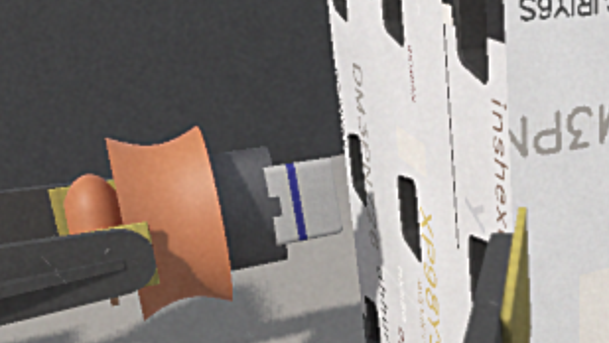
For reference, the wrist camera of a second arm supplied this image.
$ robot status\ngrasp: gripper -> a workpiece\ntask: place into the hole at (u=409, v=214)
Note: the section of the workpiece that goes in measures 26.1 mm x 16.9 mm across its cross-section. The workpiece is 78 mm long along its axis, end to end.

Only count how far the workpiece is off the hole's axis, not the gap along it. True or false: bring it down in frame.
True
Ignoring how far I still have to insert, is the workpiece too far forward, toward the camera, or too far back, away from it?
It's too far back.
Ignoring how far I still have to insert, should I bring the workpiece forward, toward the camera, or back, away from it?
I should bring it forward.
